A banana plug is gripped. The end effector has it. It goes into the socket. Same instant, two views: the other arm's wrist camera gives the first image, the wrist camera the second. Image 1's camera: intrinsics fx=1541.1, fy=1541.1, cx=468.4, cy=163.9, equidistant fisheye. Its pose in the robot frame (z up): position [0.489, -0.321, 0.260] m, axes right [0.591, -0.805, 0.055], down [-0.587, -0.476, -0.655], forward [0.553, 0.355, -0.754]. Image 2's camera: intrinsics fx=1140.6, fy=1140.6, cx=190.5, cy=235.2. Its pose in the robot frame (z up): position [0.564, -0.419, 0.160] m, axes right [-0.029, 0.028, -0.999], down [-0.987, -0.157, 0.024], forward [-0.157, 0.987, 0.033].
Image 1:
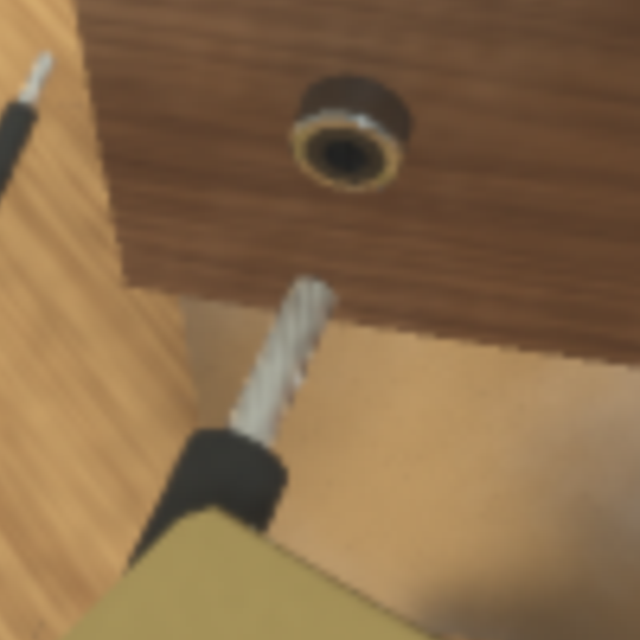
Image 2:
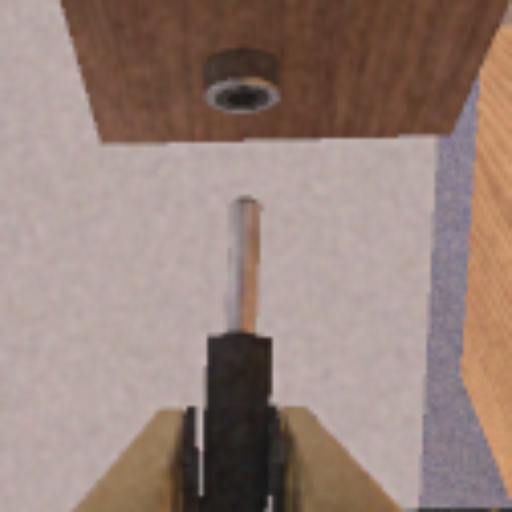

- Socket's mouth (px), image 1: (344, 155)
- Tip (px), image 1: (316, 290)
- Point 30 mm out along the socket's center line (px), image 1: (268, 444)
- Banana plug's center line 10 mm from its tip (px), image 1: (273, 382)
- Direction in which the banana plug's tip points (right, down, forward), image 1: [0.27, -0.67, 0.69]
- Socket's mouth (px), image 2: (242, 98)
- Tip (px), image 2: (246, 199)
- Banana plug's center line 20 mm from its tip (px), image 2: (239, 353)
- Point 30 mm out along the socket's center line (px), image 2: (249, 314)
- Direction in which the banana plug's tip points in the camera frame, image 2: [0.05, -0.98, 0.19]
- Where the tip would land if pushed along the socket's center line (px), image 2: (243, 96)
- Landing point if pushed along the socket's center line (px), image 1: (351, 157)
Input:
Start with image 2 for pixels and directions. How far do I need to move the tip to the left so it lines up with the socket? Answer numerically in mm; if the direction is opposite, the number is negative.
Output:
+0.1
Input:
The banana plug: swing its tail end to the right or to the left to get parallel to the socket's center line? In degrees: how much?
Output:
4 deg right
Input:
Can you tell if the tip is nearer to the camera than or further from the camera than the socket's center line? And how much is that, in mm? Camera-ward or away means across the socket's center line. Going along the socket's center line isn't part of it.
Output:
0.6 mm nearer
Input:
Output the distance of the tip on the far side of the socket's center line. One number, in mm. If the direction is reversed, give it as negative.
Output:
-0.6
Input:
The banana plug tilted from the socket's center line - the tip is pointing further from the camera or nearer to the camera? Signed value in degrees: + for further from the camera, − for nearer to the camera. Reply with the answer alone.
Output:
-7
